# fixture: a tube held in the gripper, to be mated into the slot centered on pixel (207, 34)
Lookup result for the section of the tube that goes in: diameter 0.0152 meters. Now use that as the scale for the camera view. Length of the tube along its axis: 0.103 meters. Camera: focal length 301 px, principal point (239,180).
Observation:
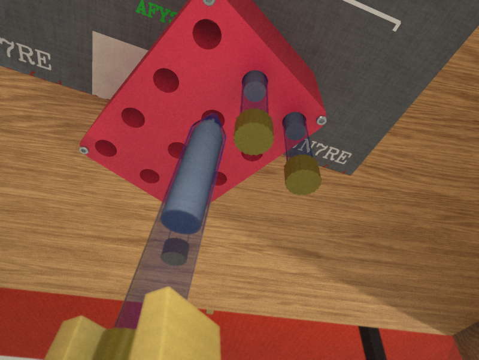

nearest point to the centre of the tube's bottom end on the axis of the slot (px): (189,84)

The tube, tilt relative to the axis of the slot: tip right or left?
right

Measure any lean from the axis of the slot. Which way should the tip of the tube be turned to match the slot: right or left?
Left
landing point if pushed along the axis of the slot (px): (224,61)
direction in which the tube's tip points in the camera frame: [0.12, -0.72, 0.68]
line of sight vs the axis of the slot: 20°
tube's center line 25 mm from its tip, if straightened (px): (206,152)

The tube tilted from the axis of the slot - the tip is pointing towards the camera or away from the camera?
towards

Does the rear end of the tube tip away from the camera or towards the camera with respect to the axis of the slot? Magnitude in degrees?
4° away
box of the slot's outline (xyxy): [192, 19, 221, 49]

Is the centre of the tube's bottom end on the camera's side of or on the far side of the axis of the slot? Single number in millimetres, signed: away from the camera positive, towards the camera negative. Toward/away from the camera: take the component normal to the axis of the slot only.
11.2

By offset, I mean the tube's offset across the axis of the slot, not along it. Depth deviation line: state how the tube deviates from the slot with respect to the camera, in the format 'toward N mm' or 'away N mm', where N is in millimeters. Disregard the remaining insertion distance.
away 11.2 mm
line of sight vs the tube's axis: 37°
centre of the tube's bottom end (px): (213,116)
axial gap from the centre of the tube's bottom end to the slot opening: 58.0 mm
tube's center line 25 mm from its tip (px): (202,154)
